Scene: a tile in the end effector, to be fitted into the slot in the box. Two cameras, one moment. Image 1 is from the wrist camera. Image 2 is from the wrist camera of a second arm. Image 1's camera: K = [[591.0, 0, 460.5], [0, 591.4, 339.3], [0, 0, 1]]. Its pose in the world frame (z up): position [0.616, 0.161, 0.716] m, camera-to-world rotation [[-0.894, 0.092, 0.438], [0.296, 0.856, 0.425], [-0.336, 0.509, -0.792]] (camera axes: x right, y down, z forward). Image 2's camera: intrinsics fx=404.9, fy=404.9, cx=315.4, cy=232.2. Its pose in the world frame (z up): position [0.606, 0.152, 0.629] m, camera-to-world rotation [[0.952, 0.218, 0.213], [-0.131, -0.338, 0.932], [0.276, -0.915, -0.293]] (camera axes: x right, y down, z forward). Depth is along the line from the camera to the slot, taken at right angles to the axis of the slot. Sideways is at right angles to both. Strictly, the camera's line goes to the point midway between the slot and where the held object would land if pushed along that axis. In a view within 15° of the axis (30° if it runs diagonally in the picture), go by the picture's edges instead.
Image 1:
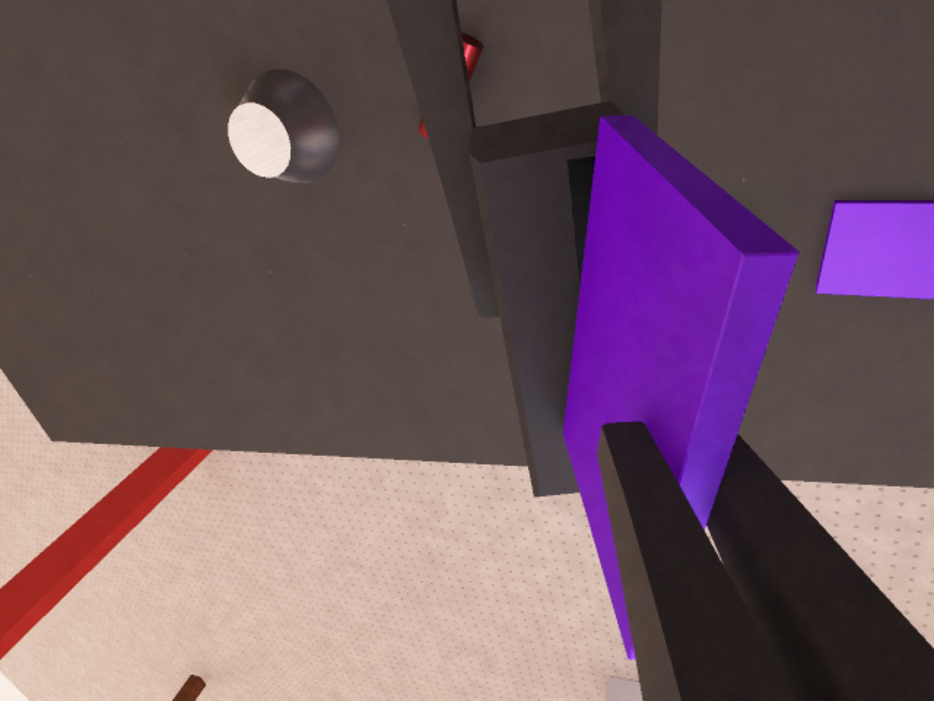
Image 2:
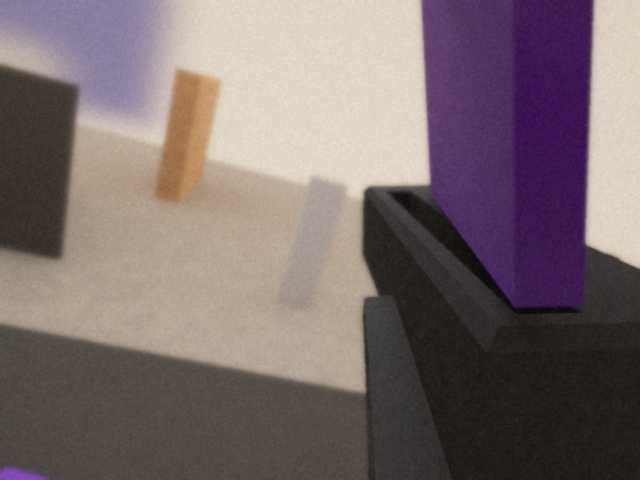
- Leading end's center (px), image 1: [591, 300]
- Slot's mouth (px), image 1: [602, 328]
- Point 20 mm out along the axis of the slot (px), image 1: [621, 390]
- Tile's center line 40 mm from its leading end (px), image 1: [667, 460]
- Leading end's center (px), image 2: [467, 221]
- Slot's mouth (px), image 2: [440, 224]
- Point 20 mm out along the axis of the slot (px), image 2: [448, 104]
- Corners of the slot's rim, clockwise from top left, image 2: [386, 191], [410, 190], [581, 311], [517, 313]
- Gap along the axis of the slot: 2.4 mm
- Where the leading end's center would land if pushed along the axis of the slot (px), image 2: [466, 237]
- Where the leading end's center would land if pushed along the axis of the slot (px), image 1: [589, 294]
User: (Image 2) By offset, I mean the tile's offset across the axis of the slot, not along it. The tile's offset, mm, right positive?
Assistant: 4.3 mm
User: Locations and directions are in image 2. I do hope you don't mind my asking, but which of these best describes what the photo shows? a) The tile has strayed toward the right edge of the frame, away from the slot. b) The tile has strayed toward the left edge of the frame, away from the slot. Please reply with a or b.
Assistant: a
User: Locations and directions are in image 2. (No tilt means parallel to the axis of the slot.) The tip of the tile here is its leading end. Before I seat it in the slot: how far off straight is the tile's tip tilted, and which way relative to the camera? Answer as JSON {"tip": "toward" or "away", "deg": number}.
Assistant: {"tip": "toward", "deg": 2}
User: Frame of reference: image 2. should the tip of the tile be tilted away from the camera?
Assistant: yes
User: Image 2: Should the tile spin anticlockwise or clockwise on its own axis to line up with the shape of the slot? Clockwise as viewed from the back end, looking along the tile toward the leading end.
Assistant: Anticlockwise
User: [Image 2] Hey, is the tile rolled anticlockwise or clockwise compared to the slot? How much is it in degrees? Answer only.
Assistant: Clockwise, 11°
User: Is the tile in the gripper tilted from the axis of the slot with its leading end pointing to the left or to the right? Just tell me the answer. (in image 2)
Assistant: Right
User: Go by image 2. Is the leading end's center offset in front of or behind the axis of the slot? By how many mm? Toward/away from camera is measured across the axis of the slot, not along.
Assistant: In front, 6.7 mm
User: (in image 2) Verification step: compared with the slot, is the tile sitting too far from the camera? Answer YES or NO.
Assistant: NO
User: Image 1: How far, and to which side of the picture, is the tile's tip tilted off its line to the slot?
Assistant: 5° to the left
